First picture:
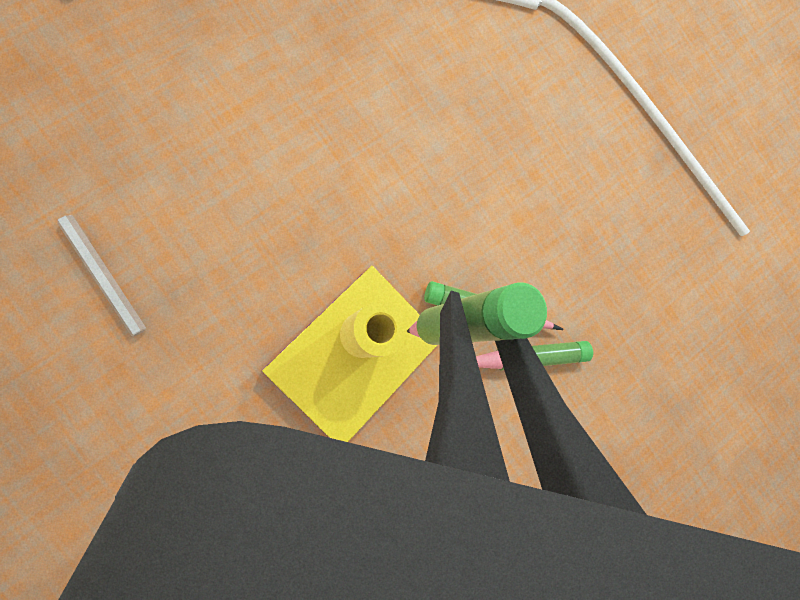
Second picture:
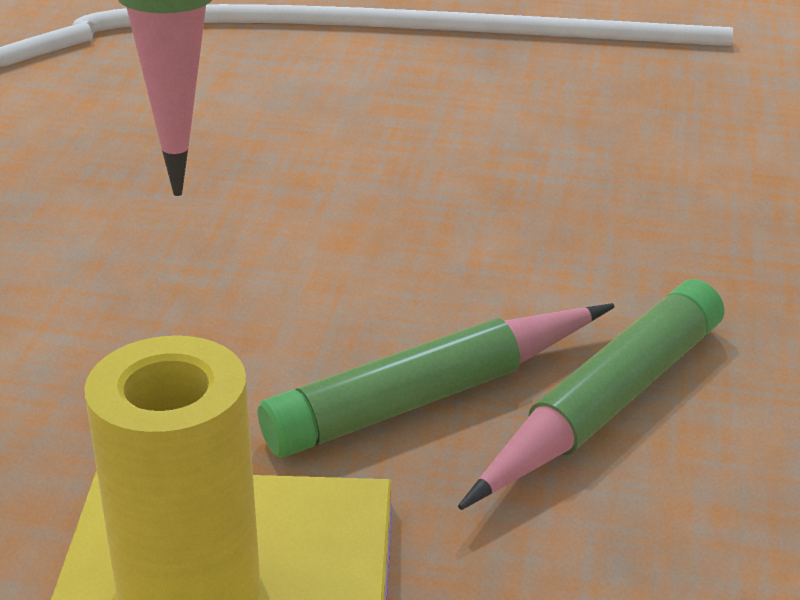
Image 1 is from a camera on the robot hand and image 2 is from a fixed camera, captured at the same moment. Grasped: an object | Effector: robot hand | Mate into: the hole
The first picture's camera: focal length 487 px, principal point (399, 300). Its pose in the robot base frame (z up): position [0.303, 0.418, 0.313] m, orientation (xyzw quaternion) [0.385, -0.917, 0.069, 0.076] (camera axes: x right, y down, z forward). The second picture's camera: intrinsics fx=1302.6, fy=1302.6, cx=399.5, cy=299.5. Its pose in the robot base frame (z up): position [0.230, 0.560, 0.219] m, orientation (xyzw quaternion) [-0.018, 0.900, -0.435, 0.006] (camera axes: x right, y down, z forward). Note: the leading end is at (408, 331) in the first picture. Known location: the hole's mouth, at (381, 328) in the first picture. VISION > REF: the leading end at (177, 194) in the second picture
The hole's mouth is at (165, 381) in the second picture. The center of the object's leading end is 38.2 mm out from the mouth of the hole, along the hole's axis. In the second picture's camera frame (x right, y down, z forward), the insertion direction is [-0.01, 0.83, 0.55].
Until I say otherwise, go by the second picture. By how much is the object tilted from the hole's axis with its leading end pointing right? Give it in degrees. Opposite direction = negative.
-2

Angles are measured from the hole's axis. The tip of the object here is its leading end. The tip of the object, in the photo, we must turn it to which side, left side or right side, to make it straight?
right

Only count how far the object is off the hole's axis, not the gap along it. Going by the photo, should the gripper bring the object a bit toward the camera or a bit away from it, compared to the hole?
A bit away from the camera, 1.3 mm.

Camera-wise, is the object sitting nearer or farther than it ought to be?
nearer

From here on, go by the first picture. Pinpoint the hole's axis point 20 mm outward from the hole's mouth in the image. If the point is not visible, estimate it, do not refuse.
(390, 325)

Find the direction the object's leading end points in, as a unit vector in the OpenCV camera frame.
[-0.28, 0.11, 0.95]

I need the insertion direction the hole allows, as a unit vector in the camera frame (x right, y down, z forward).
[-0.25, 0.13, 0.96]

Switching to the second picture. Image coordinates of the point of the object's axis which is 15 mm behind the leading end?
(172, 109)

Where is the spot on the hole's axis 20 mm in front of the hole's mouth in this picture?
(155, 287)

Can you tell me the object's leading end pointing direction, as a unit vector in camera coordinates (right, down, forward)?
[-0.04, 0.84, 0.54]

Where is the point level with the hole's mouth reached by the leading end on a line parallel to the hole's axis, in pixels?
(196, 382)

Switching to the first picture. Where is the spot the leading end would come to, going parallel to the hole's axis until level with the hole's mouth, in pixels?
(388, 336)
